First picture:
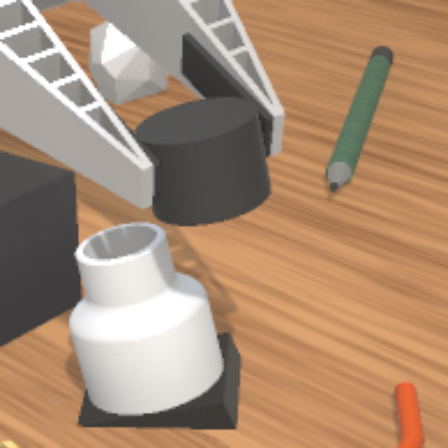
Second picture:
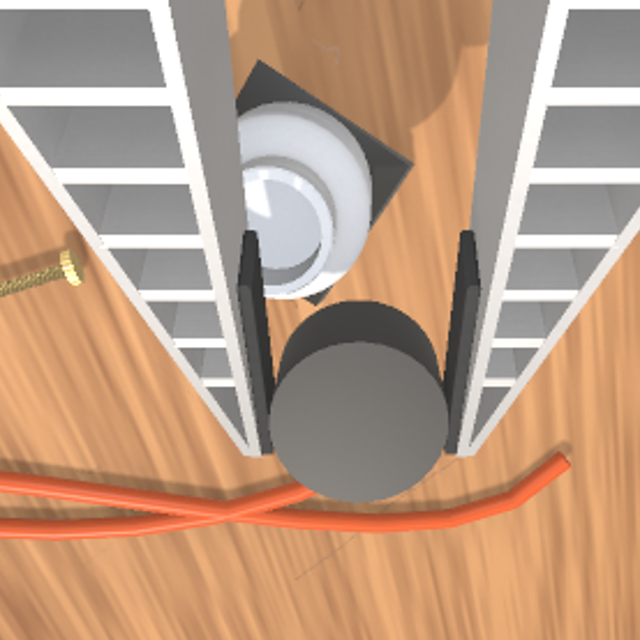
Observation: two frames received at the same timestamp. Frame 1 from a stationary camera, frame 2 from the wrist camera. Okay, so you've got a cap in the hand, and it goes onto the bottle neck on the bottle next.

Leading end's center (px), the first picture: (212, 200)
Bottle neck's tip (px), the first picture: (119, 242)
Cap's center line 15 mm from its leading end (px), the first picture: (199, 138)
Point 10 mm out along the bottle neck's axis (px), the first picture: (109, 203)
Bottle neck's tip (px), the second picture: (268, 234)
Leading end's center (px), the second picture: (358, 375)
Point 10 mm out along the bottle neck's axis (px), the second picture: (261, 249)
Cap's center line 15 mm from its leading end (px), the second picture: (358, 414)
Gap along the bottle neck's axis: 9.9 mm
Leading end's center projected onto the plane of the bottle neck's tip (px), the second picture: (360, 354)
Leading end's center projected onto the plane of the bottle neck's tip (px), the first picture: (221, 240)
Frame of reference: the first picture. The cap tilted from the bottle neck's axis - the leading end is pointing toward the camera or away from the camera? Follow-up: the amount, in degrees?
0°
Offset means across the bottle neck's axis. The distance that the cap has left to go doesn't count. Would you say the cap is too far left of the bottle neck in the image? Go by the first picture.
No
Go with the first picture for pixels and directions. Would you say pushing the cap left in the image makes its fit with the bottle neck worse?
No
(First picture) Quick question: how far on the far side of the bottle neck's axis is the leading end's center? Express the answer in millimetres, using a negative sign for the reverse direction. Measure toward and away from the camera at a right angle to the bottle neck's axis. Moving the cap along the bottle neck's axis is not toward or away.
-13.4
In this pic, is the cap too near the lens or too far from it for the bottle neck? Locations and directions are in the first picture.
Too near
